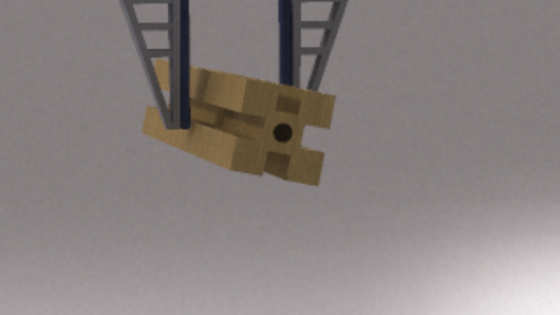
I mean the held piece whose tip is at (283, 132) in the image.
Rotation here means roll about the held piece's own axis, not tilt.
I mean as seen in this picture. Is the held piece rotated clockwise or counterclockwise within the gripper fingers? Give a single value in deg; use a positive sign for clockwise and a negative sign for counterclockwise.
12
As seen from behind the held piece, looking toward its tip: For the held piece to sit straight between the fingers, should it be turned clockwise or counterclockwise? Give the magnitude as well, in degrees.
12° clockwise
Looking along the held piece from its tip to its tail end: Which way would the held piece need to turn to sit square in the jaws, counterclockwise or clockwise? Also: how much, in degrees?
12° counterclockwise
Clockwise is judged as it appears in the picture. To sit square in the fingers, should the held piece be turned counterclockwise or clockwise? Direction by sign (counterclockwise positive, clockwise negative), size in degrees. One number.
12
